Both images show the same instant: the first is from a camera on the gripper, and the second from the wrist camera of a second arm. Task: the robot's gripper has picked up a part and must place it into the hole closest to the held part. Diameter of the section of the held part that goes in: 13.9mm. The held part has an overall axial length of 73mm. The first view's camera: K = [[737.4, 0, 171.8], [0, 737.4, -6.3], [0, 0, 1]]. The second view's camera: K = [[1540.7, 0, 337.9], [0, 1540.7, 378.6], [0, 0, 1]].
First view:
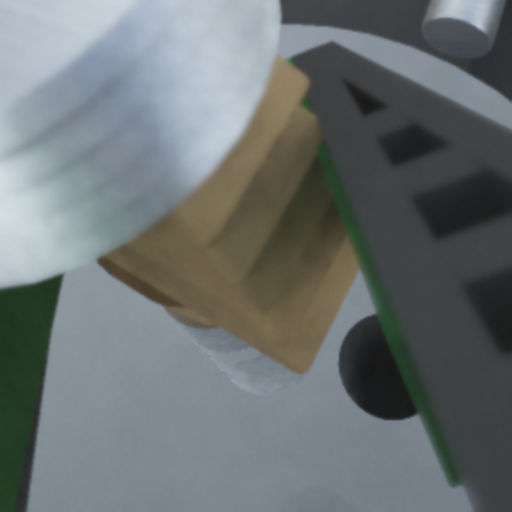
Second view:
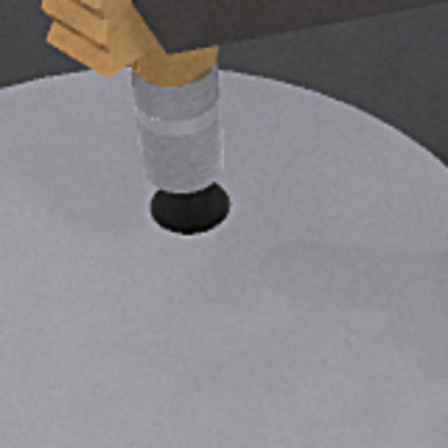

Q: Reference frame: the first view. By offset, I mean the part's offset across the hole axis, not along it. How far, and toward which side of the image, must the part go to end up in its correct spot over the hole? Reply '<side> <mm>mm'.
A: right 11.9mm
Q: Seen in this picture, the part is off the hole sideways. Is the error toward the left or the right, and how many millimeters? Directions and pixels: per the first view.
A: Toward the left, 11.9 mm
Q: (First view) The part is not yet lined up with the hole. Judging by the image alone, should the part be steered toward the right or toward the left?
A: Toward the right
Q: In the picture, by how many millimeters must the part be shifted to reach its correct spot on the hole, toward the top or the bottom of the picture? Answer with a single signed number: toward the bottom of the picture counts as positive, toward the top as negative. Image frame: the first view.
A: -2.1 mm
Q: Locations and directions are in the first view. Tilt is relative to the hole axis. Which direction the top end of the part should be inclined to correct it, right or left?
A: It should be inclined to the left.
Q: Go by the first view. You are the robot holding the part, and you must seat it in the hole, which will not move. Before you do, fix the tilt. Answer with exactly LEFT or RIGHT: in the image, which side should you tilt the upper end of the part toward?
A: LEFT
